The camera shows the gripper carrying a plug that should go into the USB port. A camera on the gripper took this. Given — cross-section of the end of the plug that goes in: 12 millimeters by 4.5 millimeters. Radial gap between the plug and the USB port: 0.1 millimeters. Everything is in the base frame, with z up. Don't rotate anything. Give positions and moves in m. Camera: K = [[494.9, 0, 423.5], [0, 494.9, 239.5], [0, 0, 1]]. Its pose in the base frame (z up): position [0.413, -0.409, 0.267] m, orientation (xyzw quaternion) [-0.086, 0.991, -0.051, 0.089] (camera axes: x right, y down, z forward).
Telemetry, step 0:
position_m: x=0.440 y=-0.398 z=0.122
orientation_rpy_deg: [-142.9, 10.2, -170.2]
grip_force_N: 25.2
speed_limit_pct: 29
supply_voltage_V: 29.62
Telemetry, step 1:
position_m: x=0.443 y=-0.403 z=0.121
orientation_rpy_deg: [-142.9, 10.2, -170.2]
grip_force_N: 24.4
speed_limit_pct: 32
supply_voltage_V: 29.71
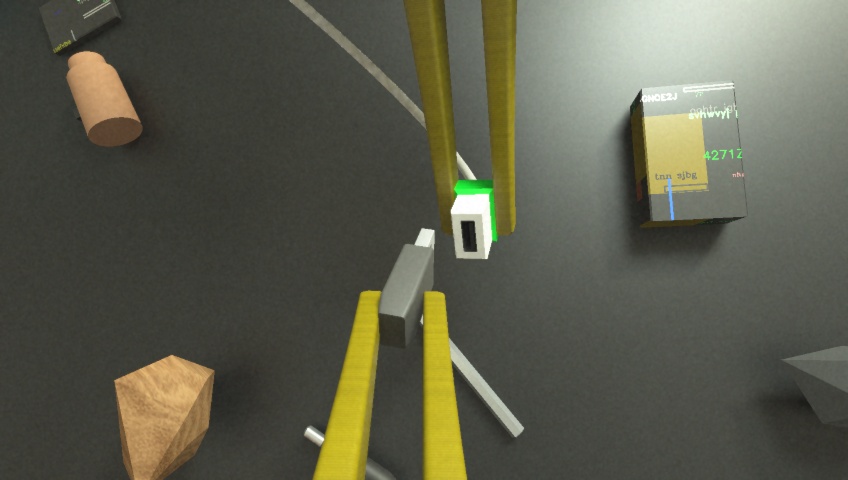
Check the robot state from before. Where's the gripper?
x=0.443 y=-0.403 z=0.121
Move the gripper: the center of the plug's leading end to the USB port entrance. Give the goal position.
x=0.430 y=-0.407 z=0.122
